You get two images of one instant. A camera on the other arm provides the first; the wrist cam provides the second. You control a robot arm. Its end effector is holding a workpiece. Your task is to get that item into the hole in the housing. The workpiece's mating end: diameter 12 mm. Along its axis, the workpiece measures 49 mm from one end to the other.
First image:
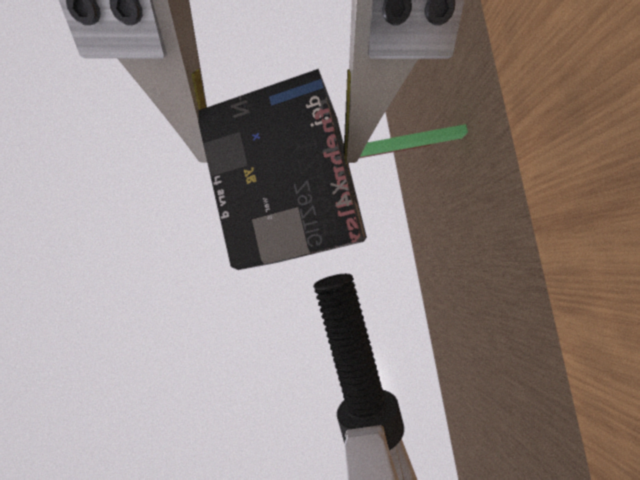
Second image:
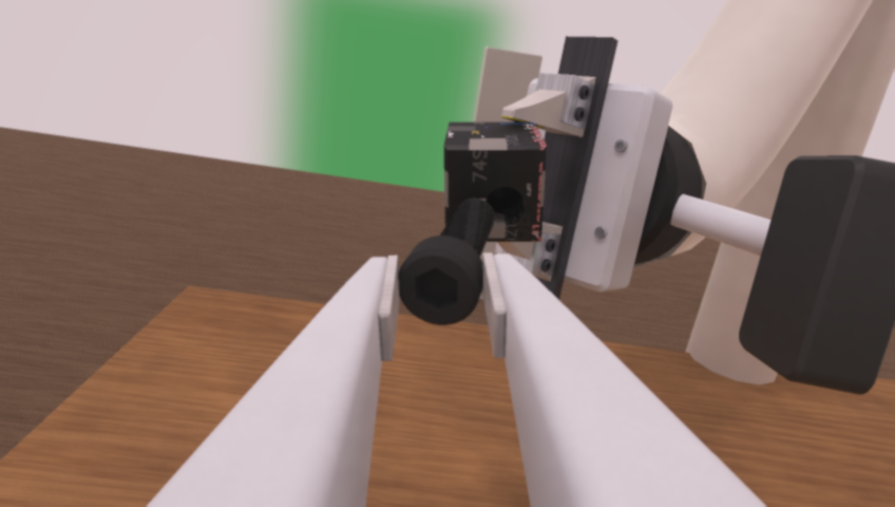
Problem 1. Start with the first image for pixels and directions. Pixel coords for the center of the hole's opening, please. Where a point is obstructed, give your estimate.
[317, 251]

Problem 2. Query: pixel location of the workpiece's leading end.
[332, 279]

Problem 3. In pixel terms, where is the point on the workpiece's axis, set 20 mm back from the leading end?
[350, 345]

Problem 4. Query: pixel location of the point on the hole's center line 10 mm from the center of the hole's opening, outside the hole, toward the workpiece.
[326, 290]

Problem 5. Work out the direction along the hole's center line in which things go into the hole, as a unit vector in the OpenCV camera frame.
[-0.23, -0.97, 0.05]

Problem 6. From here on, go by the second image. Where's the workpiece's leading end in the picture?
[475, 216]

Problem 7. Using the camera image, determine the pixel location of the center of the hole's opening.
[504, 206]

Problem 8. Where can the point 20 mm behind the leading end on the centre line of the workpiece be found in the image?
[462, 241]

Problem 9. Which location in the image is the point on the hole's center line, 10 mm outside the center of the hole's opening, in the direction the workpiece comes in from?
[506, 217]

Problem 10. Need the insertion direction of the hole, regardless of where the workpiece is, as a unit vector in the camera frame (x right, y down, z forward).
[0.04, -0.39, 0.92]

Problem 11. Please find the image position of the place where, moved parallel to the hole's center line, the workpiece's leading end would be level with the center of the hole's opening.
[475, 207]

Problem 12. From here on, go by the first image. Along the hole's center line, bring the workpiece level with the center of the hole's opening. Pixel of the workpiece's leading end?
[325, 250]

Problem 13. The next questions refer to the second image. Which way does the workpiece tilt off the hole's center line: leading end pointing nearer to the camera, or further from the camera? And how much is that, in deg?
1 degree further

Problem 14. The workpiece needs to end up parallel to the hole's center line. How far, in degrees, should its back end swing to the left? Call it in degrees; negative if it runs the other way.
-10

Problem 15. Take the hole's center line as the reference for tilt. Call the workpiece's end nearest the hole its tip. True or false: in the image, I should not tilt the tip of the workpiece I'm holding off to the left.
False

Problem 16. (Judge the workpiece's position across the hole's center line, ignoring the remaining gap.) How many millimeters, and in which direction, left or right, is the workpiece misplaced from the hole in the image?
9.0 mm, left

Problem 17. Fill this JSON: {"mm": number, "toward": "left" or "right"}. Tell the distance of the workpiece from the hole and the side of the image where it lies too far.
{"mm": 9.0, "toward": "left"}
